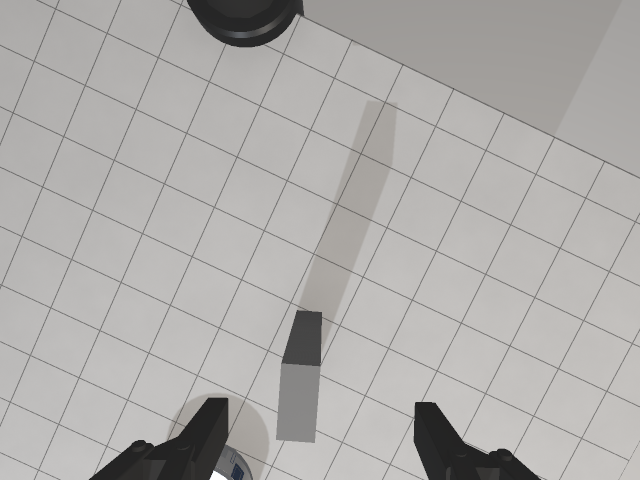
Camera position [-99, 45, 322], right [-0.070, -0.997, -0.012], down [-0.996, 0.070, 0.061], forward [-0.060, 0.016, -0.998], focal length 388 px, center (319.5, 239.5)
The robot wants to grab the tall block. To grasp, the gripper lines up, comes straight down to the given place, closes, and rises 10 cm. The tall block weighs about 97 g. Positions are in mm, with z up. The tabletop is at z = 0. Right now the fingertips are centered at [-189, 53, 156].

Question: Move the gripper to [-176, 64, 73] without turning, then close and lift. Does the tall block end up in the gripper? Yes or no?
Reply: Yes

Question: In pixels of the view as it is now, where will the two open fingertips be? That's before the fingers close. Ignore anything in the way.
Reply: [241, 333] and [366, 336]

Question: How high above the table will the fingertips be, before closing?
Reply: 73 mm
